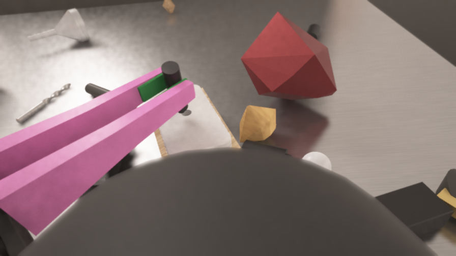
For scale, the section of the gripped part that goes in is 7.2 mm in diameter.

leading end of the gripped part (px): [181, 111]
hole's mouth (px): [186, 112]
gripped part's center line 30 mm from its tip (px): [172, 77]
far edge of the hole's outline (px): [185, 109]
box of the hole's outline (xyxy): [181, 109, 191, 115]
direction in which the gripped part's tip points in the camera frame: [0.08, 0.71, 0.70]
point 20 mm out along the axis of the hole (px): [181, 90]
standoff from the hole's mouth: 5.2 mm
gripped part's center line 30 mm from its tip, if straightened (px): [173, 75]
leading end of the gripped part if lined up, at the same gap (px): [185, 107]
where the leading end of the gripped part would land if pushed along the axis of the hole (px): [182, 117]
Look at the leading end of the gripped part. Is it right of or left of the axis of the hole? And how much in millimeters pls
left, 3.2 mm
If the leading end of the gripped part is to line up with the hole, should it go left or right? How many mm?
right, 3.2 mm
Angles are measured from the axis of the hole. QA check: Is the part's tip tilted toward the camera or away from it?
The tip is tilted 5° away from the camera.
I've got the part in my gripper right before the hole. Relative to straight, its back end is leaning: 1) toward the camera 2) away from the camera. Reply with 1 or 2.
1
